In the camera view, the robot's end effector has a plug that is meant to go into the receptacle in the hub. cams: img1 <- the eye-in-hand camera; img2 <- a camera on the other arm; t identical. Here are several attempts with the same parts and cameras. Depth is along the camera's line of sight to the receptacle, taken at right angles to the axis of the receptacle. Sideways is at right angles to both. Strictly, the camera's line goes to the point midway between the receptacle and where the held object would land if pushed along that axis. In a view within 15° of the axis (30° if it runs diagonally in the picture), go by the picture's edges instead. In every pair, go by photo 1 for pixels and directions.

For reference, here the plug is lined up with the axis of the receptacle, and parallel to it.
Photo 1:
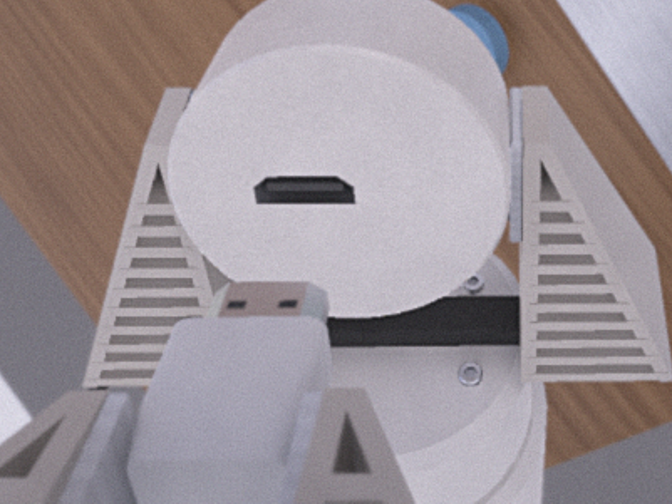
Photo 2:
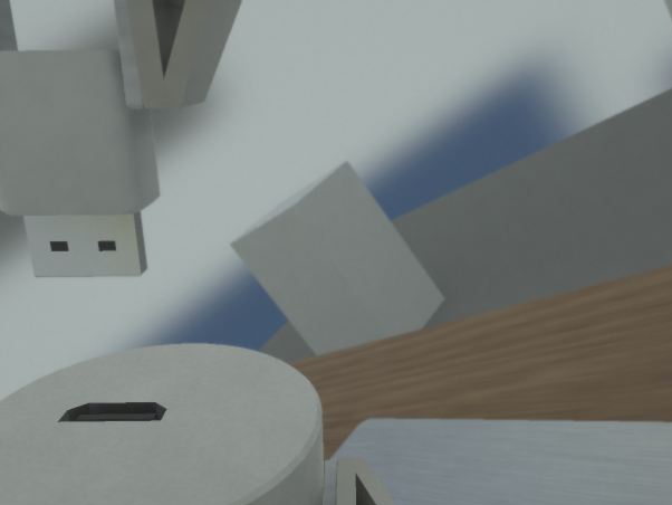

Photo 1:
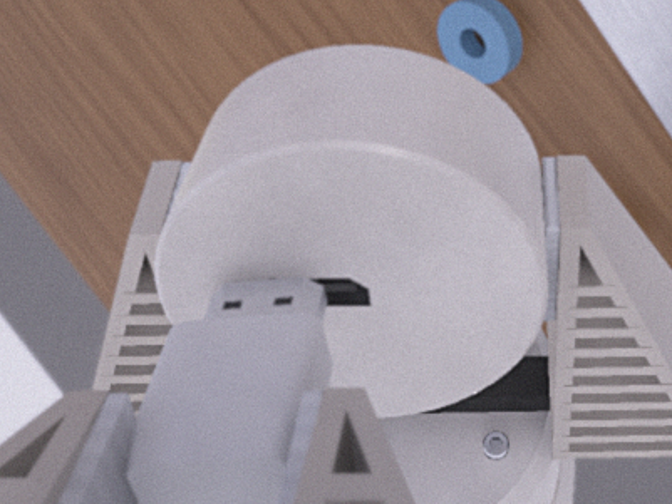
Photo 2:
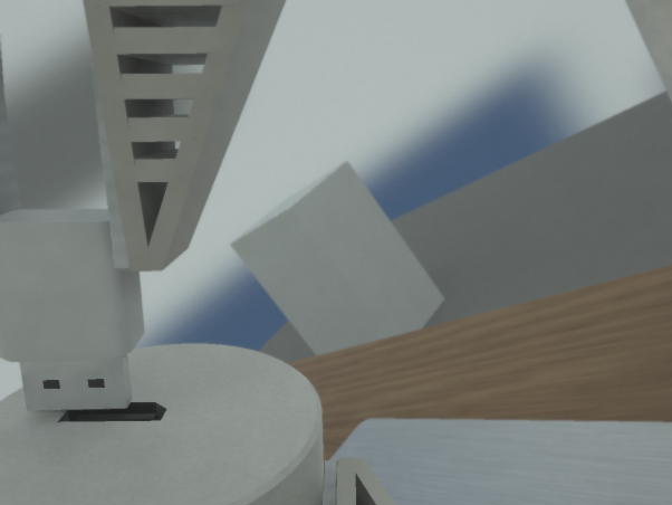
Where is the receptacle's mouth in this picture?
(311, 292)

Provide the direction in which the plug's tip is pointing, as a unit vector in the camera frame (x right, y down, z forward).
[-0.04, -0.53, 0.84]

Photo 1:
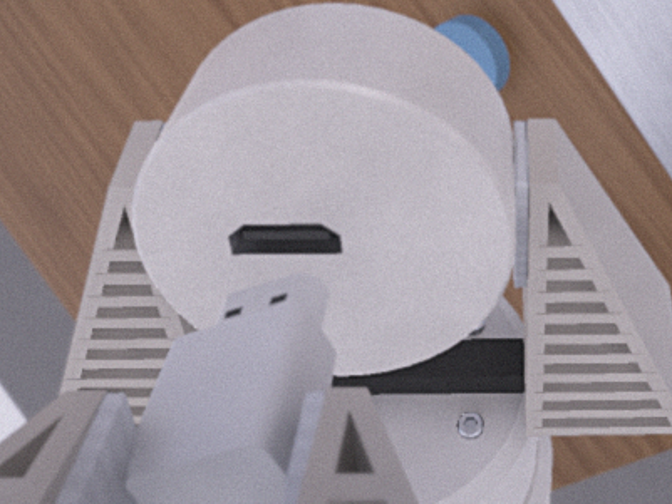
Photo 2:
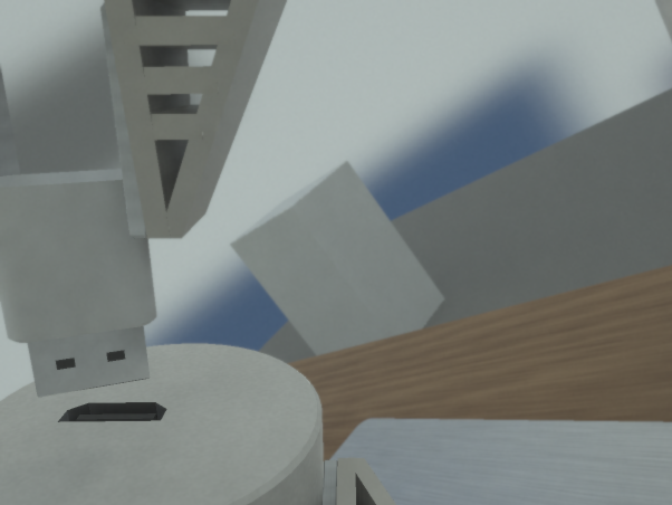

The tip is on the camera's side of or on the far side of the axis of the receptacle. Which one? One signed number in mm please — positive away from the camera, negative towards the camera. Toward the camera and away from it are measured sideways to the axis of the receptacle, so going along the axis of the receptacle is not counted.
3

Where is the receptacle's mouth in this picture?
(284, 239)

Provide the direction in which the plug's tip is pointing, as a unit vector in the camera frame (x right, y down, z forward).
[-0.02, -0.52, 0.86]

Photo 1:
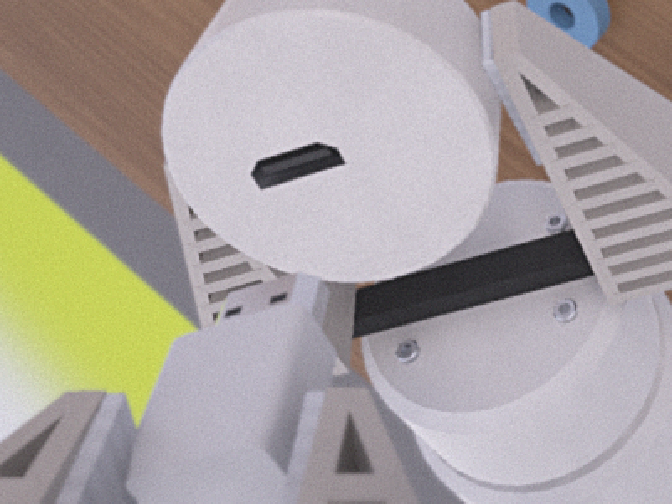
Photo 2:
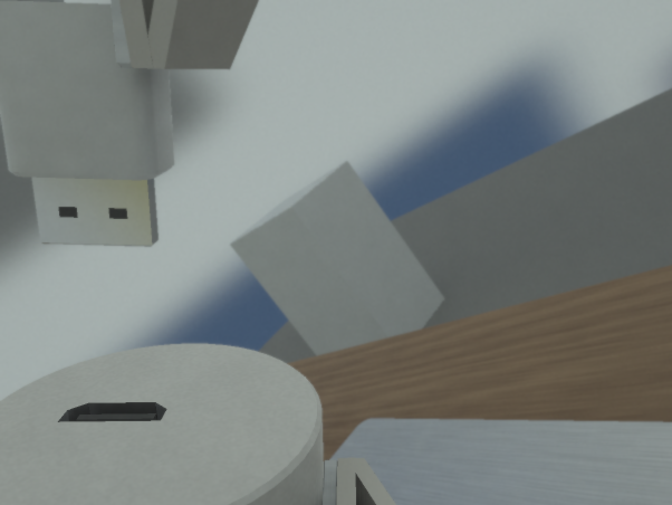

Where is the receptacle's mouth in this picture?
(295, 164)

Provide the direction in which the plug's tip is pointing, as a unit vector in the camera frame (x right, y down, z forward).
[-0.02, -0.52, 0.85]

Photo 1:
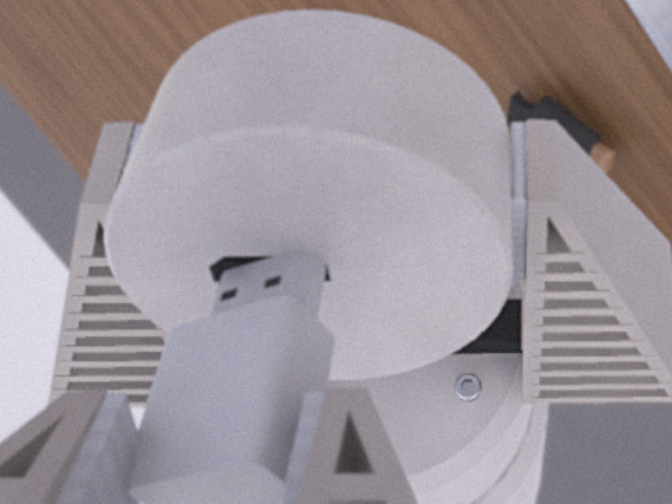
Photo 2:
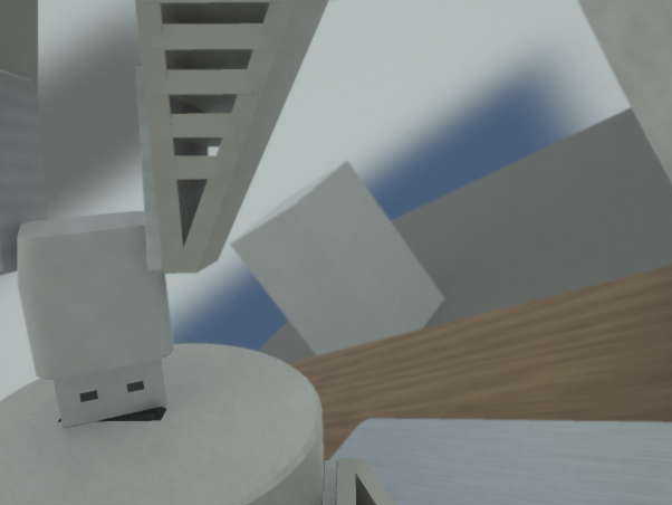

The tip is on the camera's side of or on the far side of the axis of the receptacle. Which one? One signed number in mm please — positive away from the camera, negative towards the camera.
0

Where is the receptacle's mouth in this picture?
(269, 269)

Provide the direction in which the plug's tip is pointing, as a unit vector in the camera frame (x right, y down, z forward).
[-0.01, -0.67, 0.74]

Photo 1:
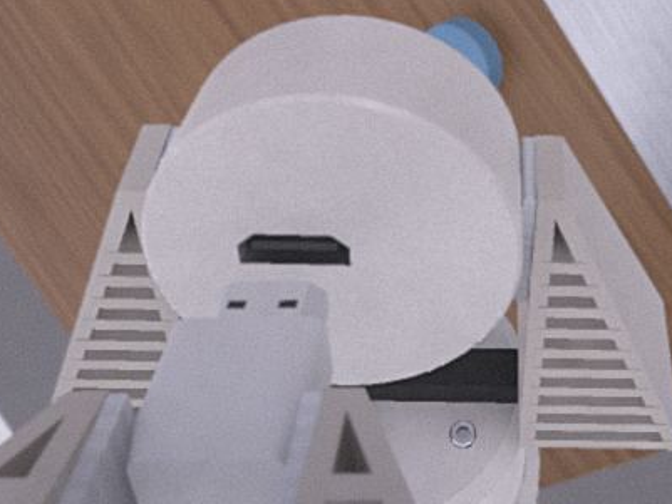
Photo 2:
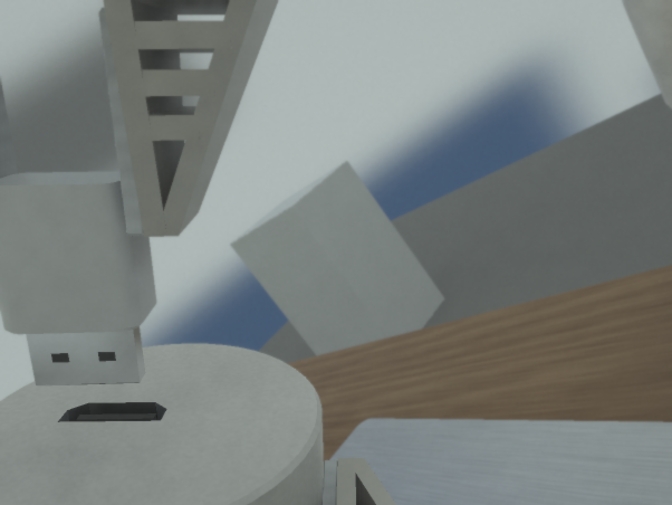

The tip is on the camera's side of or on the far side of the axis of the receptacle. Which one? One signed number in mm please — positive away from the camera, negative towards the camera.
2

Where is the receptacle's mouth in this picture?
(293, 249)

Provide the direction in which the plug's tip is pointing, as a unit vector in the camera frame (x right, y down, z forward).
[-0.02, -0.52, 0.85]
